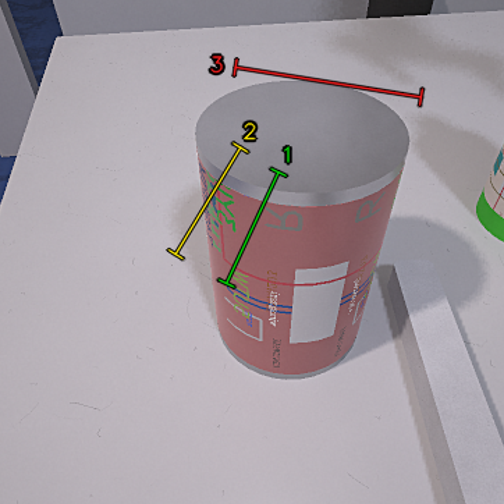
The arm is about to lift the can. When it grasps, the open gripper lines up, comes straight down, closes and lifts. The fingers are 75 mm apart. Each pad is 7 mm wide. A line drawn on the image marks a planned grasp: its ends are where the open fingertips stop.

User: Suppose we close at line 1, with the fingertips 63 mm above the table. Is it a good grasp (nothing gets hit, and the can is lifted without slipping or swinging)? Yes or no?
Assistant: Yes
